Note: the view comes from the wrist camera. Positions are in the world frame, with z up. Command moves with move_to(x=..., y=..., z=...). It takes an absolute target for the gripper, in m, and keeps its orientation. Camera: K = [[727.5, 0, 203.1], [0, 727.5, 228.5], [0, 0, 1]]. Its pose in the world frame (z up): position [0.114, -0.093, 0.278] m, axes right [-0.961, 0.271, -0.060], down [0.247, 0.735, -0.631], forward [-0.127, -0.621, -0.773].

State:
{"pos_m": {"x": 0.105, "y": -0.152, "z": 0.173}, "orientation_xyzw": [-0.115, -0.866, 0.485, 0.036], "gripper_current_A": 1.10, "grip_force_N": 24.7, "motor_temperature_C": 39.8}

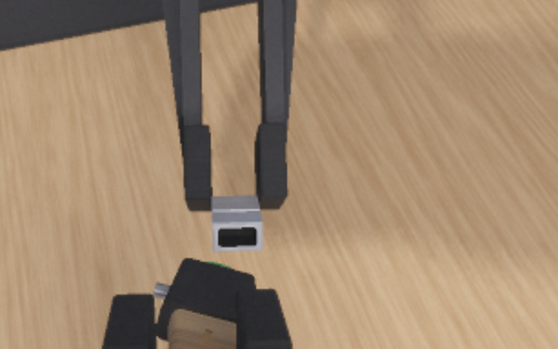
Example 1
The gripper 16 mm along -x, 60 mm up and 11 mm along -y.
move_to(x=0.089, y=-0.163, z=0.233)
